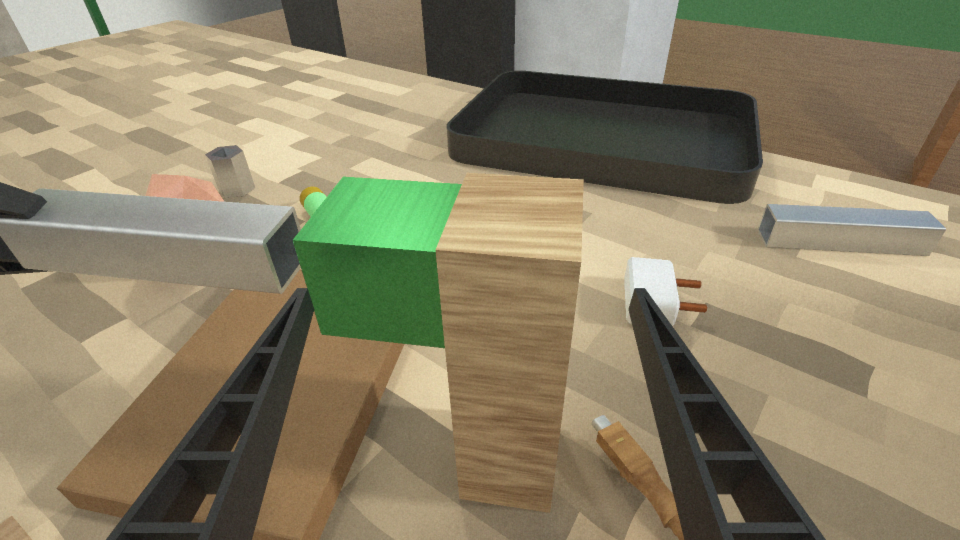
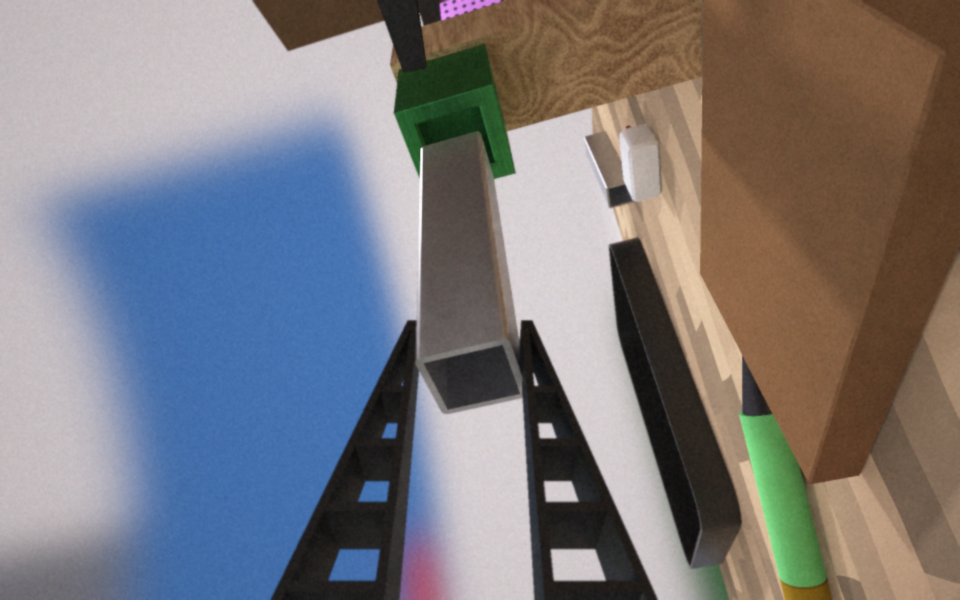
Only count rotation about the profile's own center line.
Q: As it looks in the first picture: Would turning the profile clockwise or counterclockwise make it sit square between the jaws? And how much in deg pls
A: counterclockwise, 15°
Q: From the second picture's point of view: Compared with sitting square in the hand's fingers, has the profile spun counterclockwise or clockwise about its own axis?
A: counterclockwise
